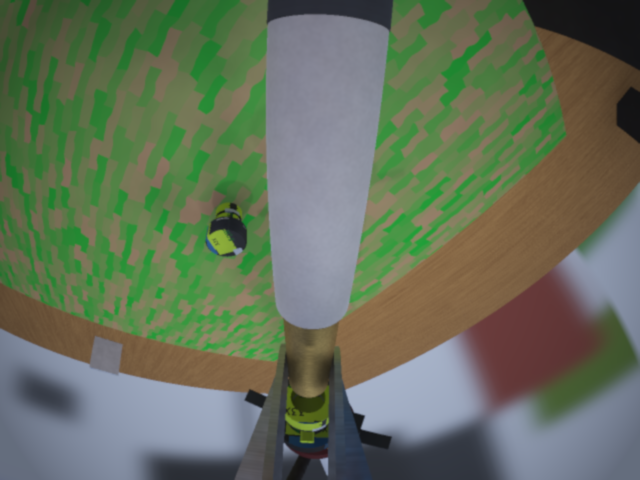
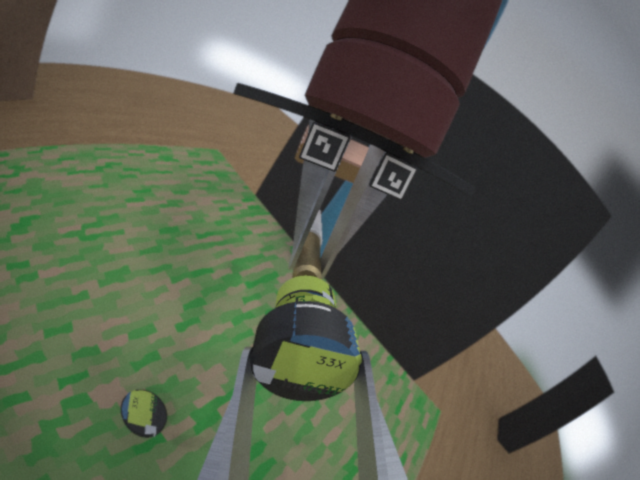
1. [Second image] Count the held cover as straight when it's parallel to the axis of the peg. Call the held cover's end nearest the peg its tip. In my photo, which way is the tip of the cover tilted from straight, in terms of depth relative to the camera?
Away from the camera

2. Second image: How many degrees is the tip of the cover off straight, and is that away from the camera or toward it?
2°, away from the camera
